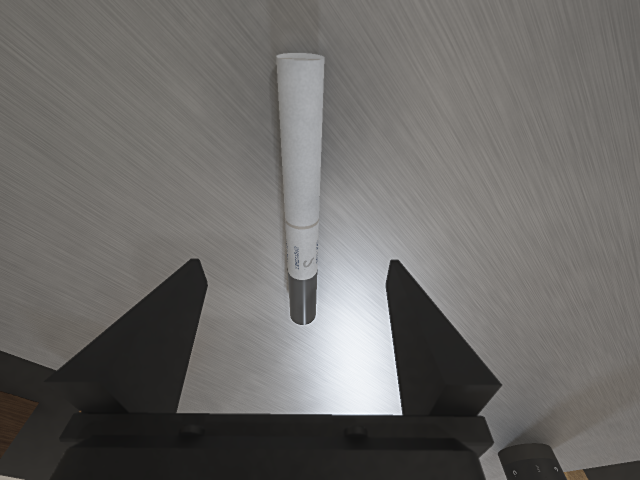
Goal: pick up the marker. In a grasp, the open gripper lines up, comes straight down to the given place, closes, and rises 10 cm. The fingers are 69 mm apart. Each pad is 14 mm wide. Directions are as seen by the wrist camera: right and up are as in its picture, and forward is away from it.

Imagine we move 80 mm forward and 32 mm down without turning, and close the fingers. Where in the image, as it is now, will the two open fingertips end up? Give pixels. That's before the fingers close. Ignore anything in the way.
[252, 307] and [360, 308]

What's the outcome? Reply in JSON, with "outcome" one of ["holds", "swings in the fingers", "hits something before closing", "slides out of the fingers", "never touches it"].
{"outcome": "holds"}

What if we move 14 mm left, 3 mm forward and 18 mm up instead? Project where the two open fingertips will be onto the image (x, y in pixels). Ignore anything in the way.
[169, 224] and [349, 224]

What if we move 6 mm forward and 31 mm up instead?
[209, 190] and [384, 191]

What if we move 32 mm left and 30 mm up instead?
[118, 190] and [302, 191]

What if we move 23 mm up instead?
[203, 211] and [387, 211]

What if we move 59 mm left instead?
[45, 271] and [229, 272]

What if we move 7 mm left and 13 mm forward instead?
[197, 268] and [362, 268]

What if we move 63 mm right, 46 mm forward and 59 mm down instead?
[356, 374] and [487, 375]
